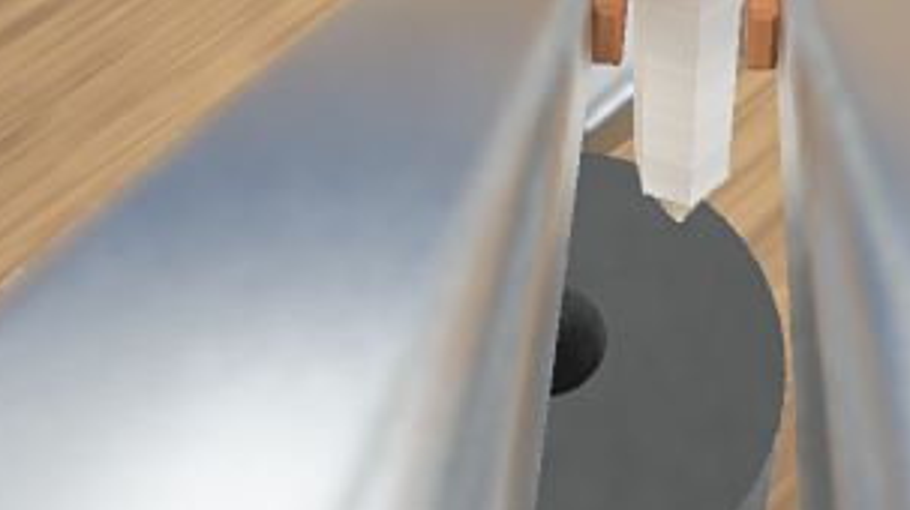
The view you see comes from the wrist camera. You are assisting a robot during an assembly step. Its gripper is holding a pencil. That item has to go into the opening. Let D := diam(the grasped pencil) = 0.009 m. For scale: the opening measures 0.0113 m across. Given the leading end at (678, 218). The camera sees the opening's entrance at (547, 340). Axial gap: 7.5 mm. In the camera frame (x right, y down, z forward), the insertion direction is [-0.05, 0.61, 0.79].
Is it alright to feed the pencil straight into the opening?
Not yet. Move the pencil 13 mm left and 9 mm to the near side. Then slide it straight in.

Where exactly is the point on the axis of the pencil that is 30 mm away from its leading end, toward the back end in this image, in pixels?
(684, 55)

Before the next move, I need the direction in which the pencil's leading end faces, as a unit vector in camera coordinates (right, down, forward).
[-0.05, 0.61, 0.79]

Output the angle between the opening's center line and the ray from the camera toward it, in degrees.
23°

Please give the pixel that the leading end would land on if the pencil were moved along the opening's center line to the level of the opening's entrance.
(677, 252)
